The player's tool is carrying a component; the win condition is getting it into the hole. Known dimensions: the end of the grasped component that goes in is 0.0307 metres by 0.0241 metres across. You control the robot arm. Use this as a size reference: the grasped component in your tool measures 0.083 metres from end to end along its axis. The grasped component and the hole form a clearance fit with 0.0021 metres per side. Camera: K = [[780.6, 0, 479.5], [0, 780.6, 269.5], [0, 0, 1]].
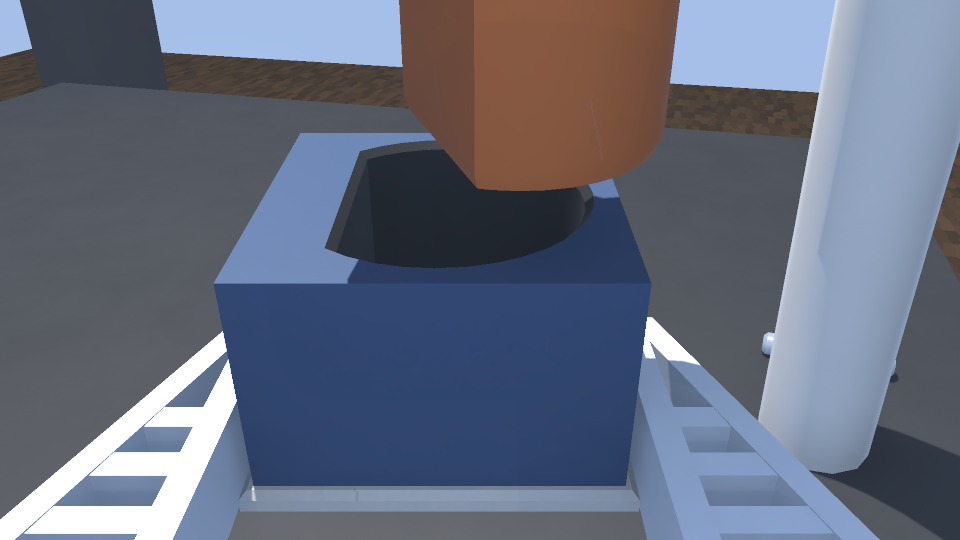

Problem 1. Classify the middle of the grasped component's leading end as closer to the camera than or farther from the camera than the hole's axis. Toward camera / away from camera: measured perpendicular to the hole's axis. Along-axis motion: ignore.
closer
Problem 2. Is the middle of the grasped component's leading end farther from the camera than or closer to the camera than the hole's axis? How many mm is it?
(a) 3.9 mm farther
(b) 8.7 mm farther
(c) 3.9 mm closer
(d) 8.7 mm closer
d
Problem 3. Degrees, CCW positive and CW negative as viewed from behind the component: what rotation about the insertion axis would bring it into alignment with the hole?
-19°
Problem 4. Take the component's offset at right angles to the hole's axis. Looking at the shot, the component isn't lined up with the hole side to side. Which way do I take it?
Left
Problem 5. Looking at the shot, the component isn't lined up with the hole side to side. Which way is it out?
Right
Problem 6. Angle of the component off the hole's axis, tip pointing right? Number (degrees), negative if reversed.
0
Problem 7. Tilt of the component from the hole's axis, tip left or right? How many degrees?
0°
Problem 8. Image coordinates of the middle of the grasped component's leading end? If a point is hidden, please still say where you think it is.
[514, 134]
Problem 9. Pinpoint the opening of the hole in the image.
[441, 193]
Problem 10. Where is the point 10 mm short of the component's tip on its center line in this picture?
[516, 38]
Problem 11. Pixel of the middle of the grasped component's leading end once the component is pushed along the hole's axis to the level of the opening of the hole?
[512, 225]
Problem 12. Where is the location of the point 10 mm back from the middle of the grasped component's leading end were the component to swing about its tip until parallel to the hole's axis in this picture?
[516, 38]
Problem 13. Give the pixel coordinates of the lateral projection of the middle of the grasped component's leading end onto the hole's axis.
[439, 108]
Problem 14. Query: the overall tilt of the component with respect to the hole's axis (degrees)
0°
